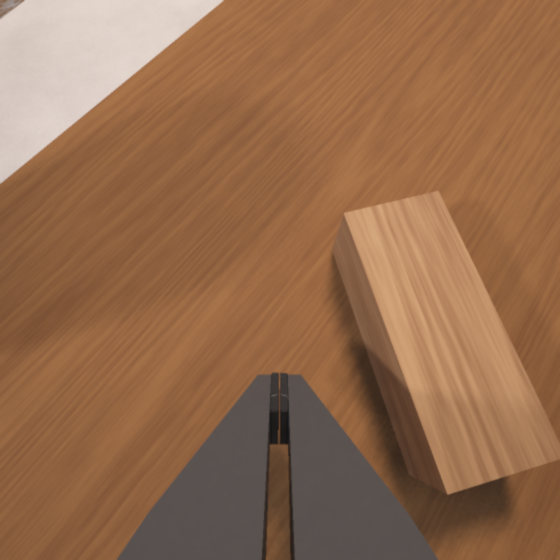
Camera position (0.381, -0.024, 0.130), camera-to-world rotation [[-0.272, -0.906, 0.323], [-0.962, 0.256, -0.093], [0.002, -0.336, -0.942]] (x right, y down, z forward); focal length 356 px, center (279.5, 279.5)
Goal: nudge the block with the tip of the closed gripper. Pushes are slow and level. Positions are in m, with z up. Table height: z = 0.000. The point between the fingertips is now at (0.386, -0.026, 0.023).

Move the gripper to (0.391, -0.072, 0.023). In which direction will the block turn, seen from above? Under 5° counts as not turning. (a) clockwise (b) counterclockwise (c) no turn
c
